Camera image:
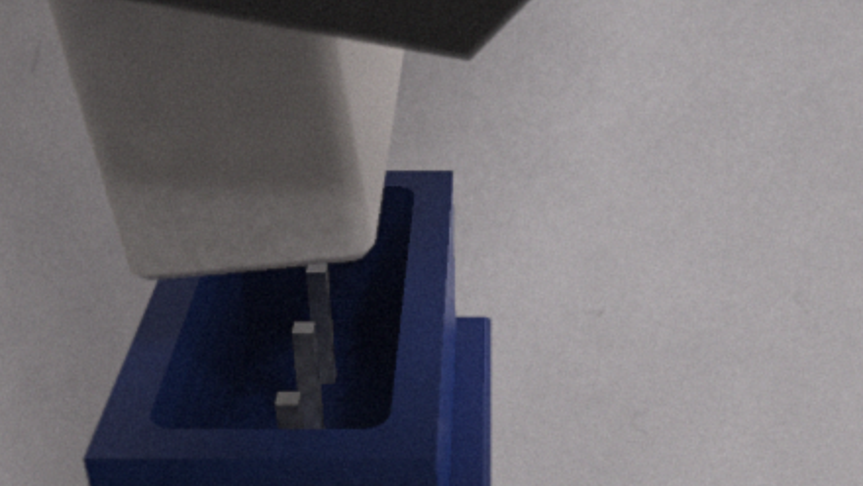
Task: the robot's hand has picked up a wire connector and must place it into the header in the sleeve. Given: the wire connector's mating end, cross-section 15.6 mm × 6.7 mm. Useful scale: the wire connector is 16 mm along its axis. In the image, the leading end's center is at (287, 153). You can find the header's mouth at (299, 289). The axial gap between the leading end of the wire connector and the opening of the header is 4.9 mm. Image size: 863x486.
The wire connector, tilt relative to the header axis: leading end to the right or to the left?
Right
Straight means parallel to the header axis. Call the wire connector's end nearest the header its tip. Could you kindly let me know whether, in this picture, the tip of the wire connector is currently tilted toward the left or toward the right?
The tip is tilted toward the right.
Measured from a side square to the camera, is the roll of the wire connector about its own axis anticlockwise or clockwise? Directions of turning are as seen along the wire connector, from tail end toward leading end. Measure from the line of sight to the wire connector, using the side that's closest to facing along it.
Clockwise
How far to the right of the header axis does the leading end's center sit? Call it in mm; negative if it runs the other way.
0
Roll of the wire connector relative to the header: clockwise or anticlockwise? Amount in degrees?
0°
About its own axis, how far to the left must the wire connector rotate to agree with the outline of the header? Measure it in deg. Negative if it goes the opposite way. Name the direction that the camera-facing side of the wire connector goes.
0
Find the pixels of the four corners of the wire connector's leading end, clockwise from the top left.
(223, 72), (406, 52), (374, 263), (126, 287)
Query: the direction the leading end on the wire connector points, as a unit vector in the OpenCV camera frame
[0.11, 0.81, 0.57]
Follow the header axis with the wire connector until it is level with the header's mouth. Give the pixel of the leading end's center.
(300, 289)
